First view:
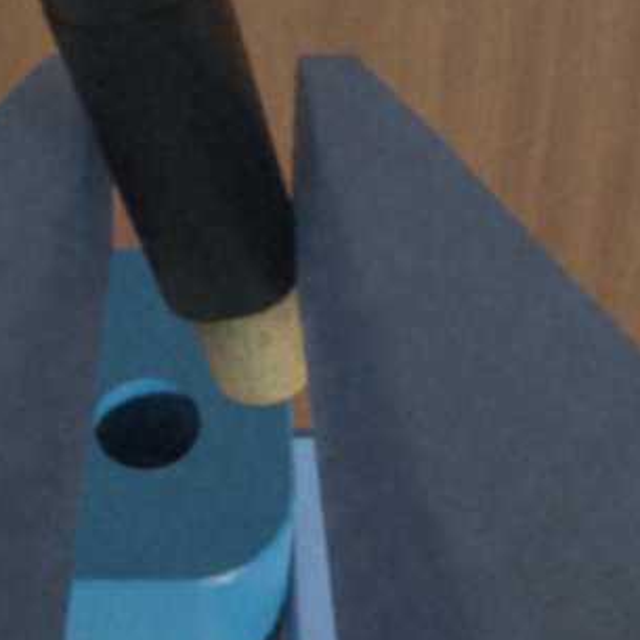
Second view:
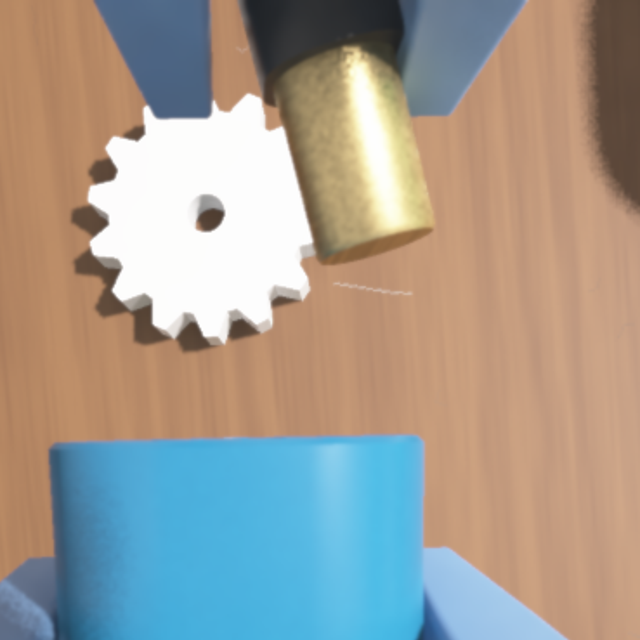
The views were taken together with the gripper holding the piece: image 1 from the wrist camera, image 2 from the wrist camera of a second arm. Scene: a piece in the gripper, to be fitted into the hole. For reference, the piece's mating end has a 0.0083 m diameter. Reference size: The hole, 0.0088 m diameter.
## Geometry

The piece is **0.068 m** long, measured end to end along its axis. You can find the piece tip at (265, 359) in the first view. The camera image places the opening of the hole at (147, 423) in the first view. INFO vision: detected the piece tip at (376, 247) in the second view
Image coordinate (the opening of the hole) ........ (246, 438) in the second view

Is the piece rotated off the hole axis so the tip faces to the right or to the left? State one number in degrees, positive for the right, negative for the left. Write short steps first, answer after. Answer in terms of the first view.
Tip at (265, 359)
30 mm back along its center line: (155, 47)
If it were straight, that would be at (285, 38)
The difference has a component of 129.0 px to the left
At about 17.44 px/mm, that's 129.0 / 17.44 = 7.4 mm
Its rear end leans asin(7.4 / 30) = 14° that way, so its tip points to the right
Final answer: 14
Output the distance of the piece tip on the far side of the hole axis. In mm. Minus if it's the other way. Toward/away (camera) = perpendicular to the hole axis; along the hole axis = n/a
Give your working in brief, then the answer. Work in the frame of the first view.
The first view: tip at (265, 359), hole at (147, 423)
The second view: tip at (376, 247), hole at (246, 438)
Let g be the gap along the axis, d the offset away from the first view's camera, and s the offset to the right in the first view
s ≈ 9.1 mm
In the first view it looks 4.0 mm out along the axis: 0.56 g + 0.82 d - 0.06 s = 4.0
In the second view it looks 12.6 mm out along the axis: 1.0 g = 12.6
Solving: g = 12.6 mm, d = -3.1 mm
Final answer: -3.1
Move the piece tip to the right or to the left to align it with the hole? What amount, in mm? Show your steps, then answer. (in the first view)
Tip at (265, 359), hole at (147, 423)
Gap along the axis ≈ 12.6 mm
Pushed straight in, it lands at (259, 455)
Its miss has a component of 112.8 px to the right
Scale that way ≈ 12.34 px/mm
Offset = 112.8 / 12.34 = 9.1 mm
Final answer: Left, 9.1 mm
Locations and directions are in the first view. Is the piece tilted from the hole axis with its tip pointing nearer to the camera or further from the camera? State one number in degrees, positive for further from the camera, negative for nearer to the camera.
-1
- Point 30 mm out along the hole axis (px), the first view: (134, 159)
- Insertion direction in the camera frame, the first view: [0.00, 0.73, 0.68]
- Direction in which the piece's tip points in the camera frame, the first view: [0.25, 0.71, 0.65]
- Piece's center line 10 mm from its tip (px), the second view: (338, 94)
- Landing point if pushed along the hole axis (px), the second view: (376, 435)
